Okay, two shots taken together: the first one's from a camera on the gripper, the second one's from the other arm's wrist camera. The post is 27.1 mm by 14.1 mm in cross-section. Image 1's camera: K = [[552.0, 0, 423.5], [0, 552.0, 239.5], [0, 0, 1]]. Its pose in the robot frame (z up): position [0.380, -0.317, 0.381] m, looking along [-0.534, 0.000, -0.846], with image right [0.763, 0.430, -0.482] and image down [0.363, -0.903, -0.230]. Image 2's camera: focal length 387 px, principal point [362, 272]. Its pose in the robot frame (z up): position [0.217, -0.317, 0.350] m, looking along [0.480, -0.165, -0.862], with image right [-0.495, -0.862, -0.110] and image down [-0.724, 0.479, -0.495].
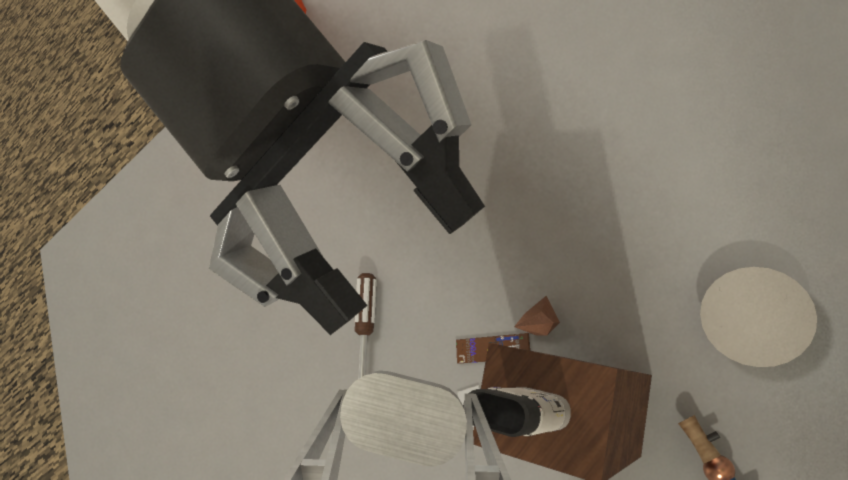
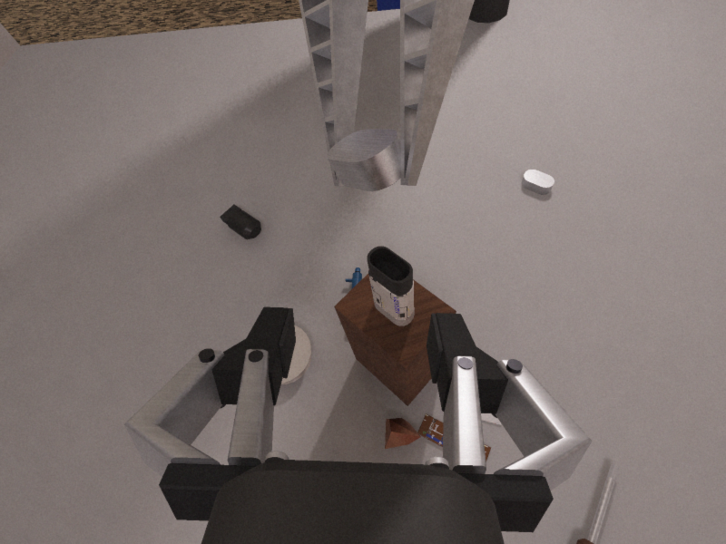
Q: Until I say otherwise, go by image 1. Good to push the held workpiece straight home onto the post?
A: Not yet. Swing the held workpiece's tail end 7° up in the image and 27° away from the camera, pivoting on its leading end. Twist it 2° counterclockwise, as seen from its tail end. Shift the held workpiece 2 mm down in the image and 1 mm away from the camera. Then slide it straight on.
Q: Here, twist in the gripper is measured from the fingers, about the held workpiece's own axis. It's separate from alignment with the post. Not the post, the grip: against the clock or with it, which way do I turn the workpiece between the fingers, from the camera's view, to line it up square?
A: against
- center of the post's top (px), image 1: [495, 412]
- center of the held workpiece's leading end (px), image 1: [406, 412]
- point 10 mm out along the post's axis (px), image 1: [484, 413]
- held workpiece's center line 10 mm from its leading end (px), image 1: [403, 417]
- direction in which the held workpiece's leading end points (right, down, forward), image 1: [0.03, 0.18, 0.98]
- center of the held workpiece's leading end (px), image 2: [374, 173]
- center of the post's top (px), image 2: [389, 264]
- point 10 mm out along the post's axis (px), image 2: [388, 253]
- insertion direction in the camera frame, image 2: [0.11, 0.50, 0.86]
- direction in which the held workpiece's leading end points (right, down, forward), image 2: [0.44, 0.69, 0.58]
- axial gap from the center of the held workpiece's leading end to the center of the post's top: 69 mm
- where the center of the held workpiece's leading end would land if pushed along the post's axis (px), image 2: [385, 266]
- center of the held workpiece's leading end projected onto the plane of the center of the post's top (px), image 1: [497, 406]
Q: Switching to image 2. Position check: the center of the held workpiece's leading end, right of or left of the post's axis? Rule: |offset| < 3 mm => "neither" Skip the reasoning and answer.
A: neither
